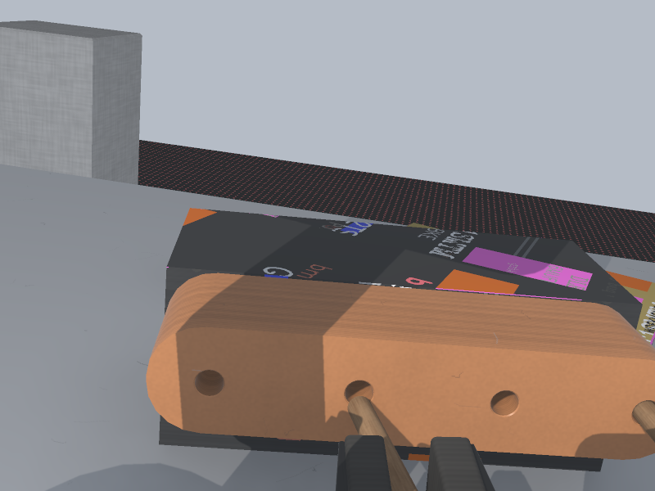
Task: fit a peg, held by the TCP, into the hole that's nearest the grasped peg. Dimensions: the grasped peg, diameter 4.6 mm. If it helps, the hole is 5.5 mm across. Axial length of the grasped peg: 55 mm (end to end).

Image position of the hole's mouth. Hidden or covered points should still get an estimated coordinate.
(359, 393)
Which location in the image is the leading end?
(359, 407)
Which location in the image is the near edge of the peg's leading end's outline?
(357, 396)
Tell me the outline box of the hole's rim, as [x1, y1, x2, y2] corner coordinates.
[345, 381, 373, 406]
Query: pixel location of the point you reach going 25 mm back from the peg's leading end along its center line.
(391, 472)
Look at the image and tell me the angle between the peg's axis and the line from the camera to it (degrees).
27°
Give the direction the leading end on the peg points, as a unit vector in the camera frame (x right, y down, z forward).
[-0.16, -0.22, 0.96]
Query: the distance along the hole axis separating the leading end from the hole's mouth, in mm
1.5 mm
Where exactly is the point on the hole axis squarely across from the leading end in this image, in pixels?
(360, 397)
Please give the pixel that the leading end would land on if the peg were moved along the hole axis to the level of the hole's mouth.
(358, 403)
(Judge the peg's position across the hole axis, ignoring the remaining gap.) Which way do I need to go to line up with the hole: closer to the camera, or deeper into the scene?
Closer to the camera.
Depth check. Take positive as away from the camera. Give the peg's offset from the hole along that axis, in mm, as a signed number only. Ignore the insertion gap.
+2.0
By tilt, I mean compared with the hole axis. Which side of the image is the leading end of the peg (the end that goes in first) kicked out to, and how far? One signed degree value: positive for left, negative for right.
7°
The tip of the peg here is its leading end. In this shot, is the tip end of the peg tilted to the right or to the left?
It's tilted to the left.
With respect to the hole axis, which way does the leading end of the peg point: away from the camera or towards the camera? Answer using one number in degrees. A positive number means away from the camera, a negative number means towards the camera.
+5
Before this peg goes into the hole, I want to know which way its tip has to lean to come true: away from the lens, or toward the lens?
Toward the lens
